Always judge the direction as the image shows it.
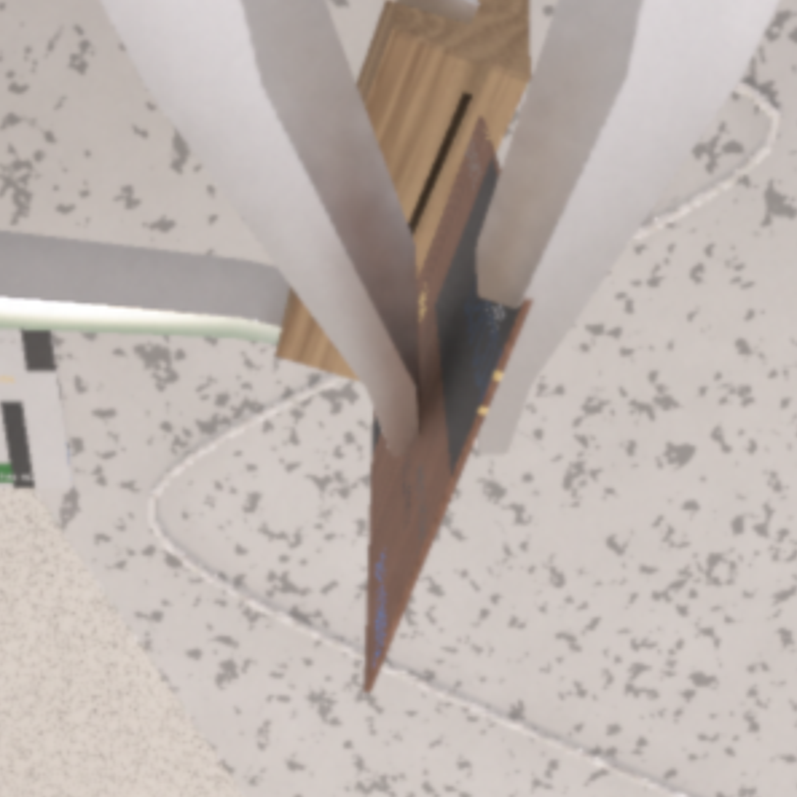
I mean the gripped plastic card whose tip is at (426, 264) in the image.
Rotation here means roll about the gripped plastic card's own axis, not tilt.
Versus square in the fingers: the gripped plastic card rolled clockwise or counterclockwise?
clockwise
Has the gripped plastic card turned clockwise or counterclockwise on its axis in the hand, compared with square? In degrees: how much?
clockwise, 21 deg
